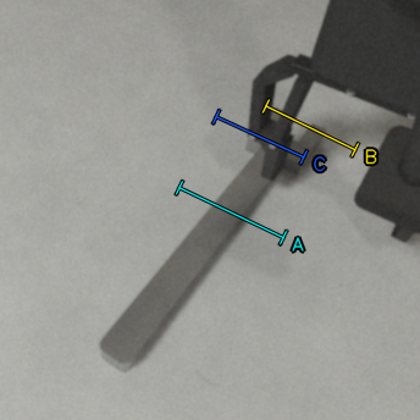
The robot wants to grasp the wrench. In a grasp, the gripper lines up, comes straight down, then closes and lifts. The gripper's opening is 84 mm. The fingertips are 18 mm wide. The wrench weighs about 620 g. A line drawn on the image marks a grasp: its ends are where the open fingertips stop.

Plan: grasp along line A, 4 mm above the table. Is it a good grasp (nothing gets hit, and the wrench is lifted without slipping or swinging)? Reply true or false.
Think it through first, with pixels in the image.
Open fingertips: (179, 187) and (283, 237)
Way in: clear.
The fingers overlap it by 8 mm from their tips.
Width at the pads: 21 mm
Once gripped, the pads press on it head-on.
Weight: about 620 g
Center of mass: (230, 209), 1 mm horizontally from the middle of where it's gripped
The pads can hold that.
Answer: true
